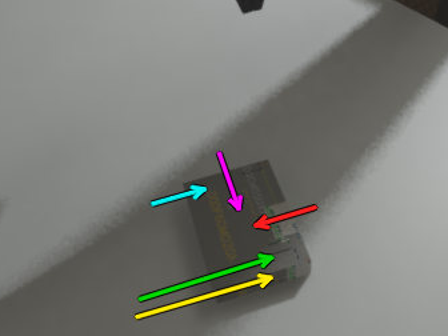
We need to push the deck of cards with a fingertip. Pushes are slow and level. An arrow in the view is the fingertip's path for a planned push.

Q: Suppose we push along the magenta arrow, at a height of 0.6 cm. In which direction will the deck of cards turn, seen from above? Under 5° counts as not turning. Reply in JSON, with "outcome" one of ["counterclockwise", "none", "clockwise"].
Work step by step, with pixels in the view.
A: The push goes from (219, 153) to (238, 208).
In the view, it goes mostly down.
The center of mass is at (244, 226).
The push's line passes through the center of mass.
Pushing down, through the center of mass, slides it with almost no turn.
Answer: {"outcome": "none"}
